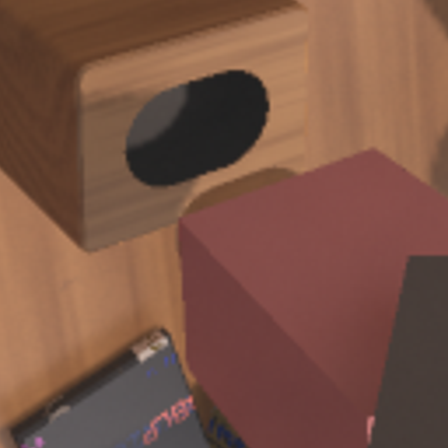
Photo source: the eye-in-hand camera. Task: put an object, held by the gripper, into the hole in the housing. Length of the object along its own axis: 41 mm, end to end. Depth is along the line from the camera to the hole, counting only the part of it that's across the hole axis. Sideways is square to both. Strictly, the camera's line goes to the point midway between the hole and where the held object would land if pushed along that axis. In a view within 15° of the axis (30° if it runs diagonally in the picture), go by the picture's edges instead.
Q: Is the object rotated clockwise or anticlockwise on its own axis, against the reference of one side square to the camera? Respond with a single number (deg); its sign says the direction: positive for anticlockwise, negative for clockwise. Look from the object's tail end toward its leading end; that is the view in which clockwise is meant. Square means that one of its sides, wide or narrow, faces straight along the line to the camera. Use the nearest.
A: -35
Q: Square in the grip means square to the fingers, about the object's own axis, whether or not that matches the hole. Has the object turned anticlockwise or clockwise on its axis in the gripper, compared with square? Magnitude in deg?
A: 0°
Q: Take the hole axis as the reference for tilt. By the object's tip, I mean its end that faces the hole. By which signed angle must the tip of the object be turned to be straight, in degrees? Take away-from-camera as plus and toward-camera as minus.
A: -2°
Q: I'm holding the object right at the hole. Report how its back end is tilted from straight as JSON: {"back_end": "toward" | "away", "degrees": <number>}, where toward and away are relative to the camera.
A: {"back_end": "toward", "degrees": 2}
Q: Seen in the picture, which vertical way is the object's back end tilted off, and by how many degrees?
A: Down, 2°
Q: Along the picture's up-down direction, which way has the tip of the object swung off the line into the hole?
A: Upward
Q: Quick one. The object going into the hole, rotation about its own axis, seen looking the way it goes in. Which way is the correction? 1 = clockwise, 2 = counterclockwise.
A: 1
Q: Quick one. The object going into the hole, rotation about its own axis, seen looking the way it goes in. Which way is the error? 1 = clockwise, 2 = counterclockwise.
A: 2
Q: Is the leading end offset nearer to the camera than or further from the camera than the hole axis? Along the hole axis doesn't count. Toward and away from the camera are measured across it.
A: Further
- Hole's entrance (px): (199, 128)
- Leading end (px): (239, 216)
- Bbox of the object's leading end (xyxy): [176, 167, 300, 265]
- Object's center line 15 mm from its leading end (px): (320, 293)
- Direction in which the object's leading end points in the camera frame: [-0.58, -0.34, 0.74]
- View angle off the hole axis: 42°
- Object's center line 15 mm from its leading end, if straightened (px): (327, 290)
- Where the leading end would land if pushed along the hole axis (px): (192, 175)
